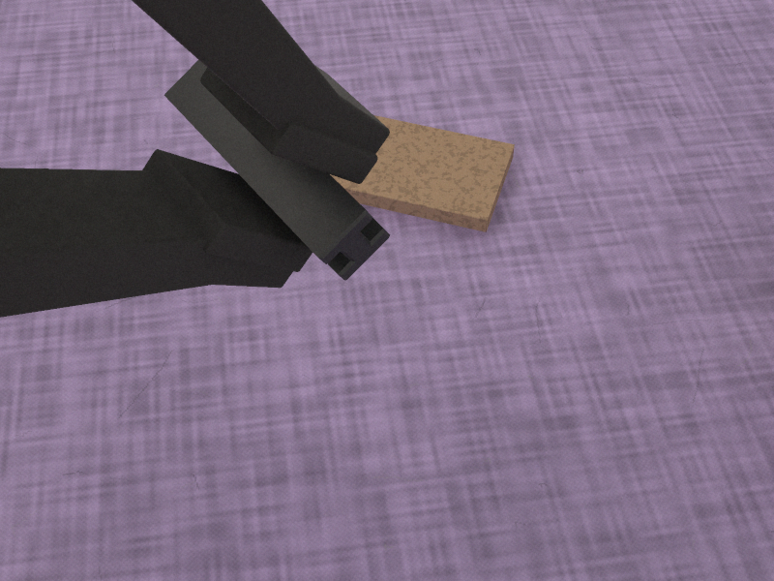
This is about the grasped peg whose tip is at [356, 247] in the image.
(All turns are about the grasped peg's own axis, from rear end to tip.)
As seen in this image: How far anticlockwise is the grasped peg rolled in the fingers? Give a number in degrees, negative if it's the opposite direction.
-17
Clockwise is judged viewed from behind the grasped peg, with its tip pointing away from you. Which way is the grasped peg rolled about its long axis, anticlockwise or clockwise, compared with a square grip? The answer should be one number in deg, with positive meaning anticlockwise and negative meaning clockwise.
17
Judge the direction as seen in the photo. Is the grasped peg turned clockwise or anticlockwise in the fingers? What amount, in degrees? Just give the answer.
17° clockwise
